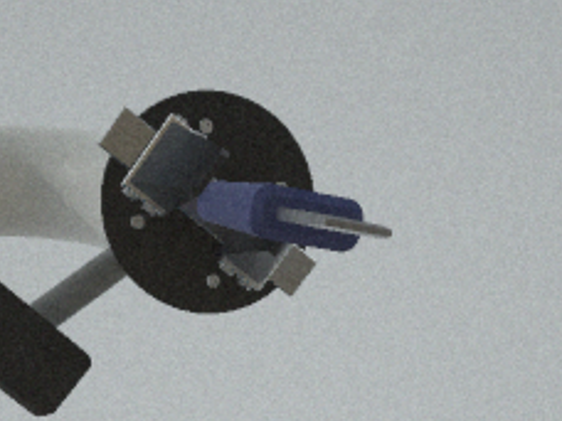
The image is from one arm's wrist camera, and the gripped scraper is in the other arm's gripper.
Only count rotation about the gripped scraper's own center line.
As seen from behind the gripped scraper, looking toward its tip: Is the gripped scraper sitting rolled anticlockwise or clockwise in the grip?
Clockwise
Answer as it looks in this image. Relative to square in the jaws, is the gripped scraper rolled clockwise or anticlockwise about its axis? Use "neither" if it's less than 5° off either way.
Anticlockwise
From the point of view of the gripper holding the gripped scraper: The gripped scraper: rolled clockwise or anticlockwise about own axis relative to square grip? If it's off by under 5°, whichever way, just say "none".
Clockwise
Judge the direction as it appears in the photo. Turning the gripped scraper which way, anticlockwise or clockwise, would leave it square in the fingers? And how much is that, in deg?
Clockwise, 28°
